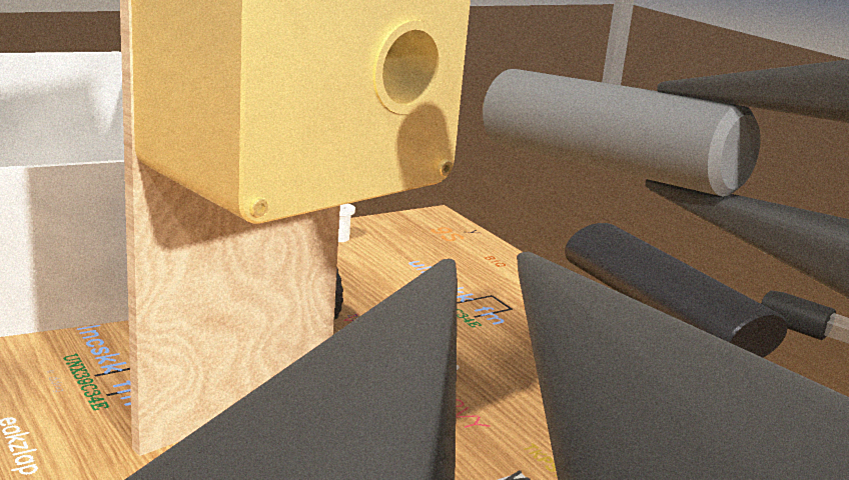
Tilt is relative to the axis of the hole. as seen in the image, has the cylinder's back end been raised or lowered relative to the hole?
it's been raised.
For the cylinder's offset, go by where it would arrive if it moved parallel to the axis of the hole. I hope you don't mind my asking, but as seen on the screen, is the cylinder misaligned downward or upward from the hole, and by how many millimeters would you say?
Downward, 2.5 mm
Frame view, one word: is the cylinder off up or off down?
down
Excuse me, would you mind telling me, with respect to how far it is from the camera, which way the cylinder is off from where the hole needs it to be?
Too far from the camera
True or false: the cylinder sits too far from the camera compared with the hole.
True
